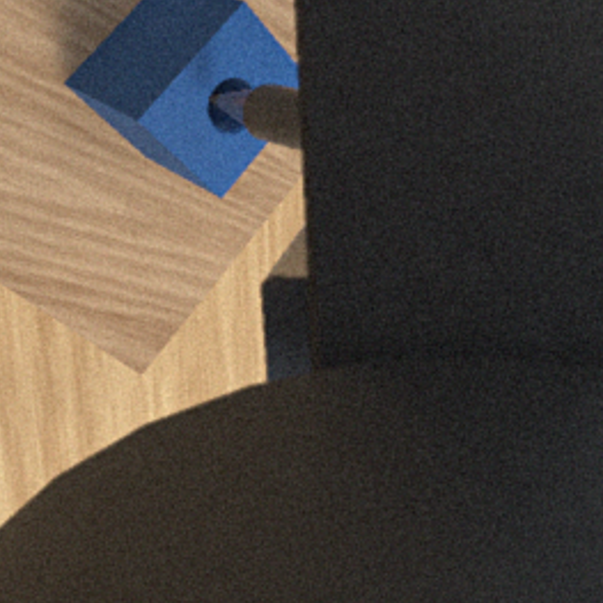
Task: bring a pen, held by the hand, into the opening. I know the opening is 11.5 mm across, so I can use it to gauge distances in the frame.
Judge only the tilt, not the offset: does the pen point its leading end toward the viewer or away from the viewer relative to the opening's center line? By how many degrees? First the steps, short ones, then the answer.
Leading end at (211, 98)
30 mm back along its center line: (293, 118)
If it were straight, that would be at (301, 138)
The difference has a component of 14.6 px toward the viewer
At about 4.27 px/mm, that's 14.6 / 4.27 = 3.4 mm
Its rear end leans asin(3.4 / 30) = 7° that way, so its leading end points away from the viewer
Answer: away, 7°
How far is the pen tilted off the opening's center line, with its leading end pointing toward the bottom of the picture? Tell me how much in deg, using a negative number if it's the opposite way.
+5
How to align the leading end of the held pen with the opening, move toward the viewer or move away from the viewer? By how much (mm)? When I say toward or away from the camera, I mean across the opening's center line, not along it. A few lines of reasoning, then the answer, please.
Leading end at (211, 98), opening at (233, 104)
Gap along the axis ≈ 2.0 mm
Pushed straight in, it lands at (205, 96)
Its miss has a component of 29.2 px toward the viewer
Scale that way ≈ 4.09 px/mm
Offset = 29.2 / 4.09 = 7.1 mm
Answer: away, 7.1 mm
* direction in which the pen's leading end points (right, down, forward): [-0.70, -0.16, 0.70]
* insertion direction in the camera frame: [-0.73, -0.28, 0.62]
